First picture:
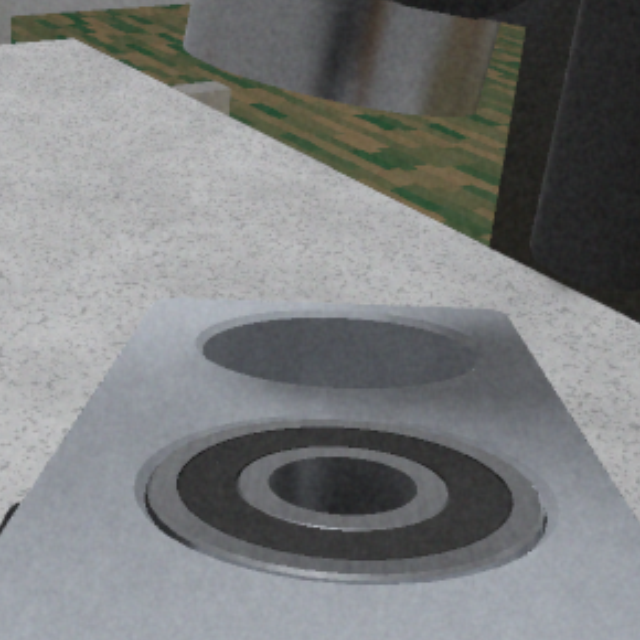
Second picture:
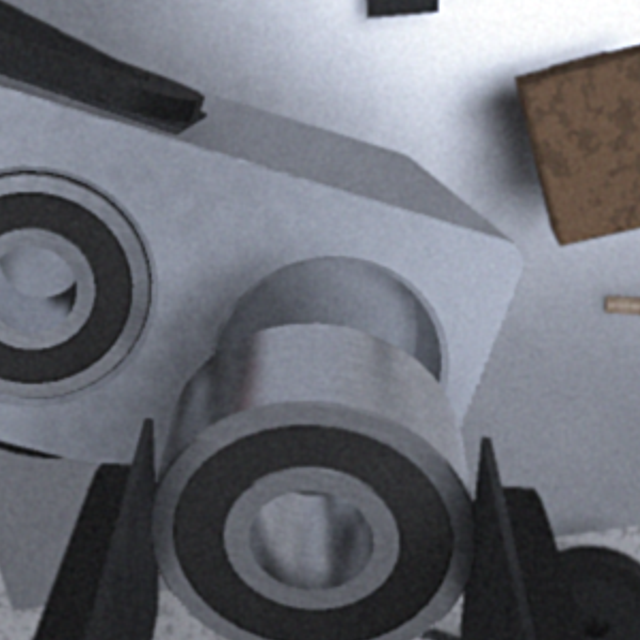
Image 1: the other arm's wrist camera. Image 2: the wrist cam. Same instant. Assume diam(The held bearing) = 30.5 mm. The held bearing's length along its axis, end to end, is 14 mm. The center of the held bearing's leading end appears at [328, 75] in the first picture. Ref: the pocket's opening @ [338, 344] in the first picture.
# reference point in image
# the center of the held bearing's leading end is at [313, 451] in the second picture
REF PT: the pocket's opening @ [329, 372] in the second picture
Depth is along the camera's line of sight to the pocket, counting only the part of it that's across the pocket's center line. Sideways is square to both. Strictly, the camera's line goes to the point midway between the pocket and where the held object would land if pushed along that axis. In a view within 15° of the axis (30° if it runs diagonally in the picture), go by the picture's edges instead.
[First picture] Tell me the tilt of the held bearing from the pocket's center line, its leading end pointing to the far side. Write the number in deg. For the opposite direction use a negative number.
6

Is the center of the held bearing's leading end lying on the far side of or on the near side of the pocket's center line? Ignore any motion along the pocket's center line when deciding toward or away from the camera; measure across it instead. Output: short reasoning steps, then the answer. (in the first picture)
The first picture: leading end at [328, 75], pocket at [338, 344]
The second picture: leading end at [313, 451], pocket at [329, 372]
Let g be the gap along the axis, d the offset away from the first picture's camera, and s the offset to the right in the first picture
s ≈ -1.8 mm
In the first picture it looks 27.3 mm out along the axis: 0.96 g + 0.27 d = 27.3
In the second picture it looks -4.8 mm across the axis (right is positive): 0.75 d - 0.67 s = -4.8
Solving: g = 30.7 mm, d = -8.0 mm
So: Near side

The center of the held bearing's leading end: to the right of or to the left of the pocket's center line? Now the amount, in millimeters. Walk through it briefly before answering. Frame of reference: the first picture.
Leading end at [328, 75], pocket at [338, 344]
Gap along the axis ≈ 30.6 mm
Pushed straight in, it lands at [321, 363]
Its miss has a component of 16.5 px left
Scale that way ≈ 9.13 px/mm
Offset = 16.5 / 9.13 = 1.8 mm
So: 1.8 mm left

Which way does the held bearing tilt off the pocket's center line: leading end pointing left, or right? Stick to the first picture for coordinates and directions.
Left

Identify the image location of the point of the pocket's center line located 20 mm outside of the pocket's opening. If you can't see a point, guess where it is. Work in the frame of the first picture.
[343, 169]

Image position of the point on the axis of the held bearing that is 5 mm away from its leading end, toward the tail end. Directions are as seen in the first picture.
[340, 26]

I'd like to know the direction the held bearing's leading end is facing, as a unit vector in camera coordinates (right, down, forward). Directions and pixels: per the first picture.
[-0.20, 0.94, 0.28]

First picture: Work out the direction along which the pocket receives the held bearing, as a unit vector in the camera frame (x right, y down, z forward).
[-0.01, 0.99, 0.16]

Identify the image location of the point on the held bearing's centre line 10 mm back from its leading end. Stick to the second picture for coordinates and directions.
[311, 513]

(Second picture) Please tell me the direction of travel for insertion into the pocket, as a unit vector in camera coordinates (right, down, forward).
[-0.06, -0.25, 0.97]

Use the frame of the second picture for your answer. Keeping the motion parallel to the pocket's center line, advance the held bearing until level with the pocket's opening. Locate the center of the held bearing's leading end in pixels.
[276, 344]
